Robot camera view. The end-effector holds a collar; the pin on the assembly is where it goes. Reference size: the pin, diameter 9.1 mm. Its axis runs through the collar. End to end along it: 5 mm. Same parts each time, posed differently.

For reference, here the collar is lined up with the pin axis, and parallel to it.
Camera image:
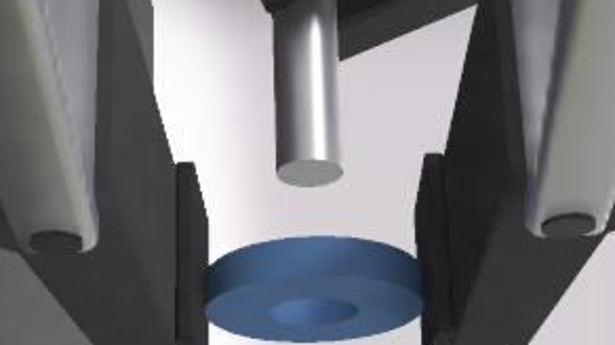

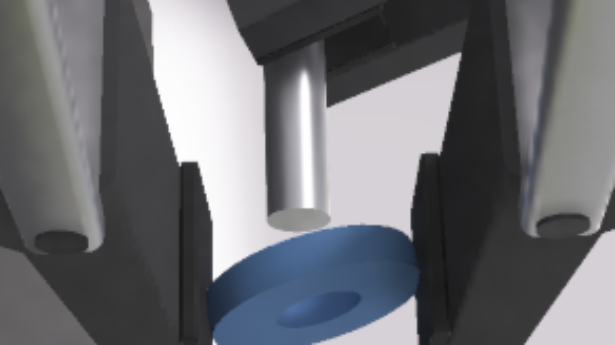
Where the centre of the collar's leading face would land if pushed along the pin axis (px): (305, 195)
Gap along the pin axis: 11.2 mm

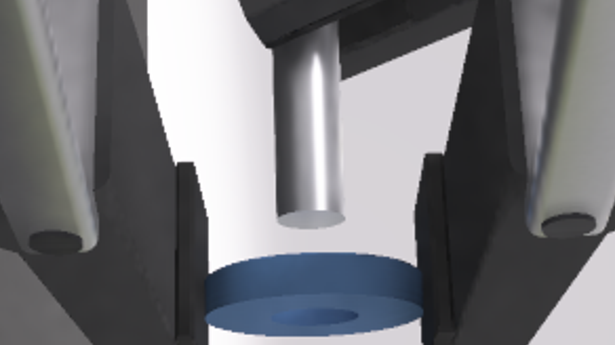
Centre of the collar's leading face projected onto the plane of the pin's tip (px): (311, 221)
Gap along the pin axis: 7.8 mm

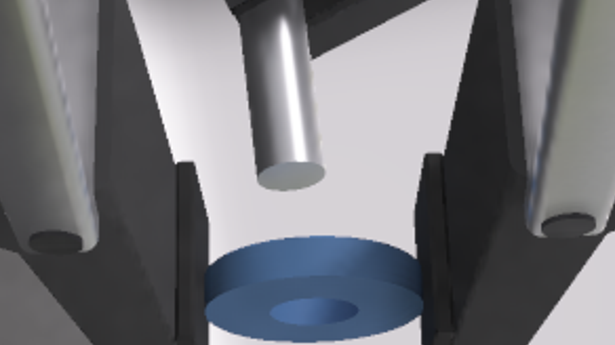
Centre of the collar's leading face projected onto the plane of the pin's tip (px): (302, 187)
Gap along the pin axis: 12.5 mm

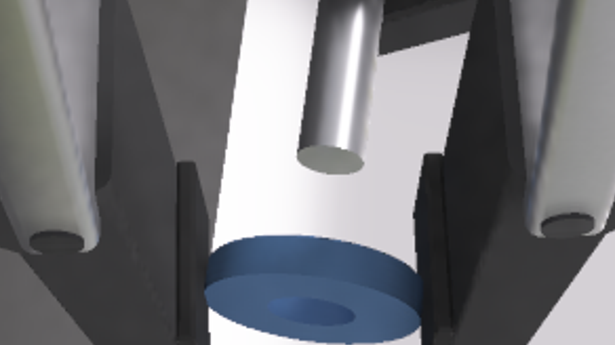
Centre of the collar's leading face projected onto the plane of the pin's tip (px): (330, 168)
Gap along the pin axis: 15.4 mm

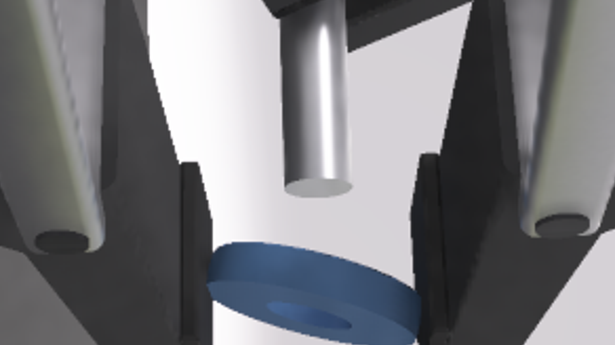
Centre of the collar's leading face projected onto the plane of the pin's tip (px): (315, 189)
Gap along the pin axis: 12.2 mm

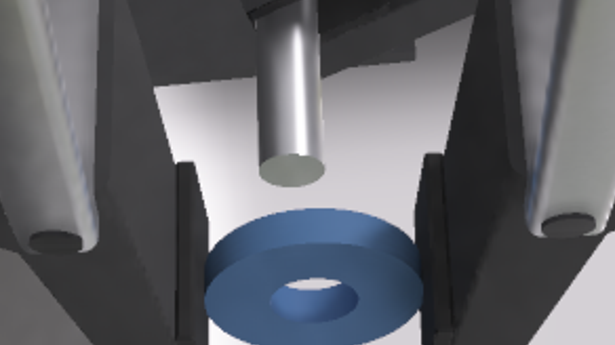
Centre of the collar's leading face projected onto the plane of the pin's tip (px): (308, 170)
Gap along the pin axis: 14.8 mm

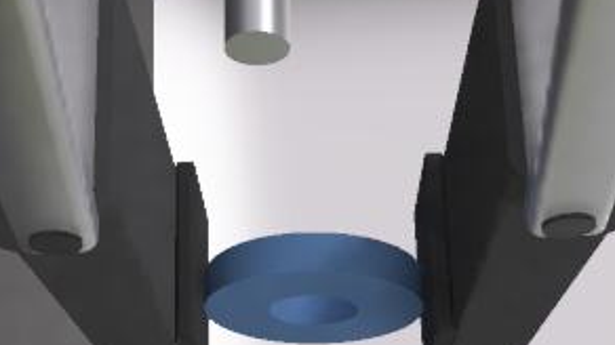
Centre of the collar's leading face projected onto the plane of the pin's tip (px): (309, 60)
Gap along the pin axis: 31.8 mm
